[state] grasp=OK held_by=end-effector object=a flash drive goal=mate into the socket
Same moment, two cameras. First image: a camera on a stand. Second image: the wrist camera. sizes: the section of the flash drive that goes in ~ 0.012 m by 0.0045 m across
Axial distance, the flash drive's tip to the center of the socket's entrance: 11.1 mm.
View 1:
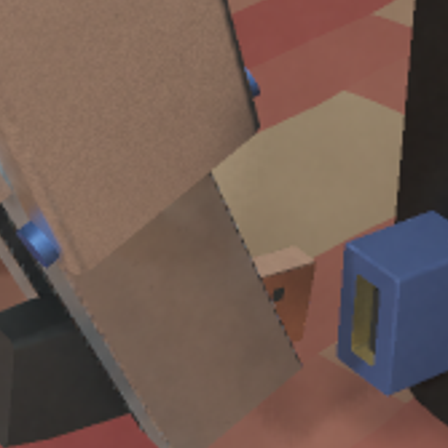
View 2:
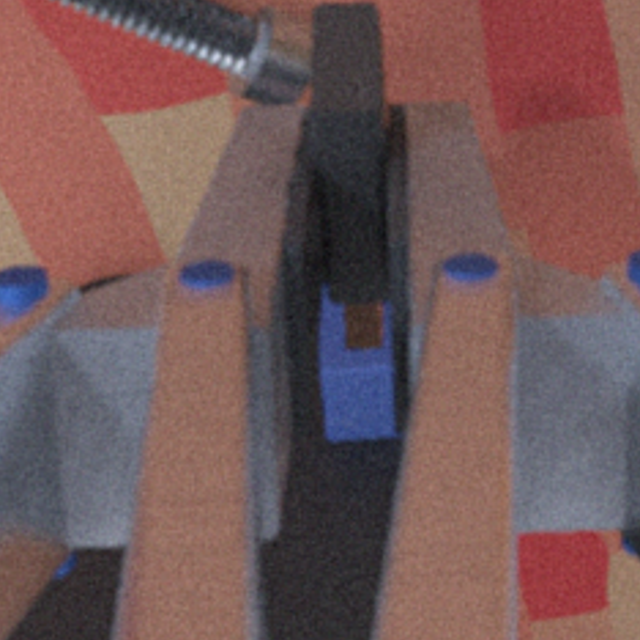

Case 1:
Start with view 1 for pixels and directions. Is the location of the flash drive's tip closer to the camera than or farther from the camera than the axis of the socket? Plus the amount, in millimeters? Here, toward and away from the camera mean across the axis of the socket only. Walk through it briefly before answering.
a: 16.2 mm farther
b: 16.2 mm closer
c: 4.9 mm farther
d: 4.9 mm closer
View 1: tip at (299, 293), socket at (365, 320)
View 2: tip at (364, 306), socket at (362, 312)
Let g be the gap along the axis, d the offset away from view 1's camera, and s the offset downward in view 1
s ≈ -6.4 mm
In view 1 it looks 6.4 mm out along the axis: 0.84 g + 0.55 d + 0.01 s = 6.4
In view 2 it looks 0.4 mm across the axis (right is positive): 0.76 d - 0.65 s = 0.4
Solving: g = 10.9 mm, d = -4.9 mm
So: d
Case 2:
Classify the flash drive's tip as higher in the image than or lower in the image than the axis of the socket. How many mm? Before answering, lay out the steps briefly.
Tip at (299, 293), socket at (365, 320)
Gap along the axis ≈ 11.1 mm
Pushed straight in, it lands at (367, 267)
Its miss has a component of 49.0 px up in the image
Scale that way ≈ 7.6 px/mm
Offset = 49.0 / 7.6 = 6.4 mm
So: higher, 6.4 mm
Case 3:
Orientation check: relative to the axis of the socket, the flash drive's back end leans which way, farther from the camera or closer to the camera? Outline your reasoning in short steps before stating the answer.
If it were straight, the flash drive would be seen about 58° from end-on
It's seen about 54° from end-on
Its back end leans 58 - 54 = 4° closer to the camera, so its tip points farther from the camera
So: closer
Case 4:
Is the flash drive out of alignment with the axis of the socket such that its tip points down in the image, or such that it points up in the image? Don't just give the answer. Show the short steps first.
Tip at (299, 293)
30 mm back along its center line: (104, 351)
If it were straight, that would be at (102, 368)
The difference has a component of 15.1 px up in the image
At about 8.29 px/mm, that's 15.1 / 8.29 = 1.8 mm
Its back end leans asin(1.8 / 30) = 3° that way, so its tip points down in the image
So: down
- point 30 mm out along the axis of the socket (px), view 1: (178, 394)
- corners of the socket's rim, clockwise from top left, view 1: (356, 272), (380, 289), (373, 367), (350, 350)
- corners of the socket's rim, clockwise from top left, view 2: (341, 277), (378, 275), (383, 348), (345, 351)
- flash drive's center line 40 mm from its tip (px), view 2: (347, 89)
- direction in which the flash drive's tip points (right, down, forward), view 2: [0.00, 0.66, 0.75]
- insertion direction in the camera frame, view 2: [0.00, 0.73, 0.69]
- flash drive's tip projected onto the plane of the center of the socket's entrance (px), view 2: (368, 361)
